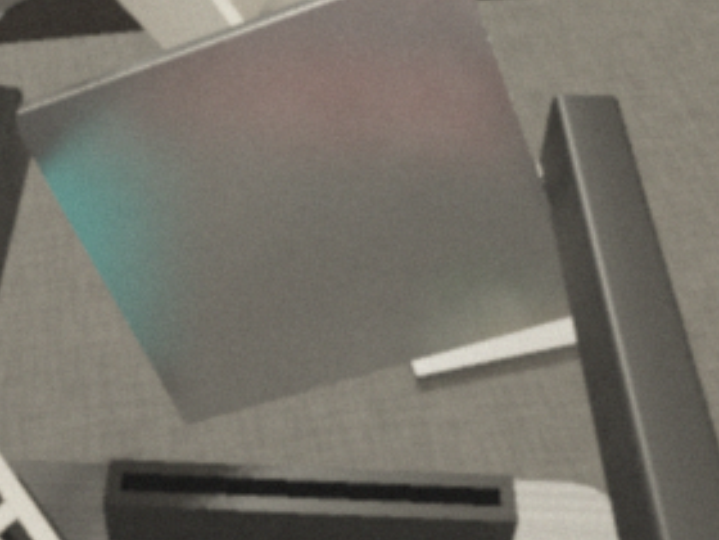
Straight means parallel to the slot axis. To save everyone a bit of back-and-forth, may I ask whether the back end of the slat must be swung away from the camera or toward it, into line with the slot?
Toward
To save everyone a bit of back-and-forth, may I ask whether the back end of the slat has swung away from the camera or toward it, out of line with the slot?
Away
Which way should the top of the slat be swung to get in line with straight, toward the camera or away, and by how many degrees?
Toward the camera, 12.5°
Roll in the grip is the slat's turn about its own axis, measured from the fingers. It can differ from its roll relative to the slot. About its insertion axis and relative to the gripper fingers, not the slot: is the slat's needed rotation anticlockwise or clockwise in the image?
anticlockwise
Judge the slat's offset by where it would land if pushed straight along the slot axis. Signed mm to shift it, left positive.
8.3 mm
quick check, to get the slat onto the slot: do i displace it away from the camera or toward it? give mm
toward the camera, 1.1 mm
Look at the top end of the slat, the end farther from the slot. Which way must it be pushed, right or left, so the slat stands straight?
Right
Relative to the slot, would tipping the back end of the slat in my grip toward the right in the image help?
Yes
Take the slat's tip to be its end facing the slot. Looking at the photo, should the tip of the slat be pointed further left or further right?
It should be pointed further left.
